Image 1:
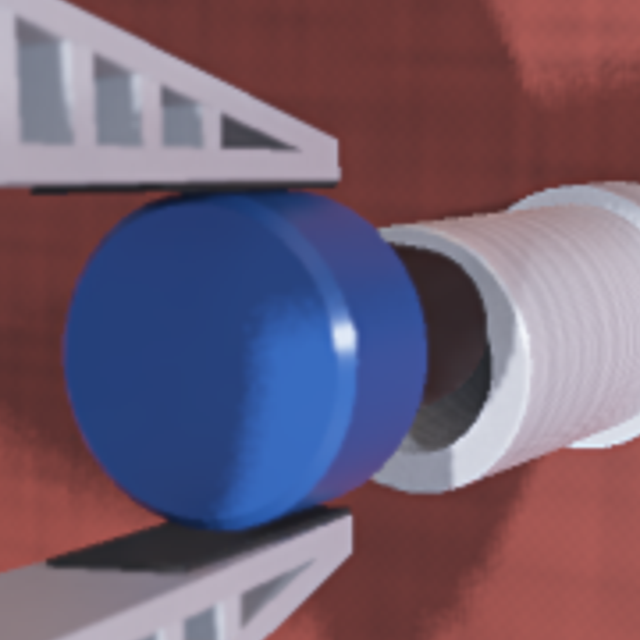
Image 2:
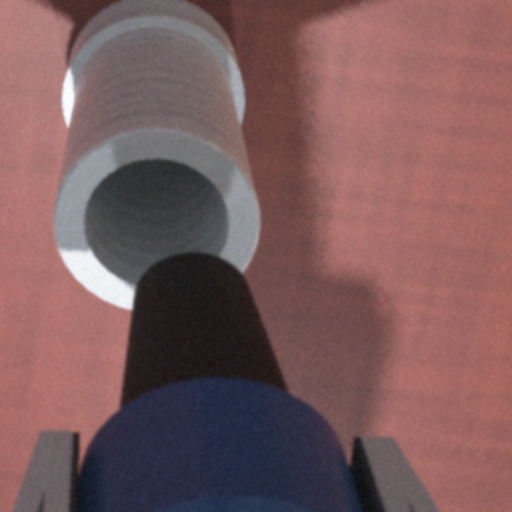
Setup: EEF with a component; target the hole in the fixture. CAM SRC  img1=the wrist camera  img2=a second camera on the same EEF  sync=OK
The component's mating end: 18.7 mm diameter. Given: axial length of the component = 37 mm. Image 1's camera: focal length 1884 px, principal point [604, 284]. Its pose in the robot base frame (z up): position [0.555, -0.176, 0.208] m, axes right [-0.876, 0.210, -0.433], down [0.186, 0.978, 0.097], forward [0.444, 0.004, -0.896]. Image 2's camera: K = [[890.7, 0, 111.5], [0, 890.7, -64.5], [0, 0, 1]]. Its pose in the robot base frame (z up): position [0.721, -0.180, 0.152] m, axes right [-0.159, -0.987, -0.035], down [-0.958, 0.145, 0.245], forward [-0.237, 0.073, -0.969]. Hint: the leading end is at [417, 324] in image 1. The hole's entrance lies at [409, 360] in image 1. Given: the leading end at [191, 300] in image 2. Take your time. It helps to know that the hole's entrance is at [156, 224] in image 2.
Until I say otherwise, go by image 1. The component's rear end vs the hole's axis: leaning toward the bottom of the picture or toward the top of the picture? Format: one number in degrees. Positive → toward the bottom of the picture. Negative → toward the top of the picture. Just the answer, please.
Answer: -1

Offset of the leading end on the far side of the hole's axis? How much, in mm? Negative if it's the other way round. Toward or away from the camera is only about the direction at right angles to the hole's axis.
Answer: -6.5

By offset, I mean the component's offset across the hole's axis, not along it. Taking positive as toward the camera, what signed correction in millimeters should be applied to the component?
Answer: -6.5 mm
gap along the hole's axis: 7.4 mm
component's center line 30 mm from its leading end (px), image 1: [249, 353]

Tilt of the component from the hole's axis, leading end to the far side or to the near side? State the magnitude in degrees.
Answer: far side, 5°

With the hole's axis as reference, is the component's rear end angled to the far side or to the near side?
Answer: near side
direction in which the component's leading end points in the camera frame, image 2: [0.00, -0.33, 0.94]
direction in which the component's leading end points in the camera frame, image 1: [0.35, -0.06, 0.93]
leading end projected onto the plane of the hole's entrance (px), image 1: [456, 315]
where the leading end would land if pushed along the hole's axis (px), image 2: [189, 264]
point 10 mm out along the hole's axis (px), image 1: [354, 374]
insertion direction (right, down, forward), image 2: [0.04, -0.25, 0.97]
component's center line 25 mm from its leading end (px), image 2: [213, 486]

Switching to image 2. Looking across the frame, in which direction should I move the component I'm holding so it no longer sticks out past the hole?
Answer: To the left.

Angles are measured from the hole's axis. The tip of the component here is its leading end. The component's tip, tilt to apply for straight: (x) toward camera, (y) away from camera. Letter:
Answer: y
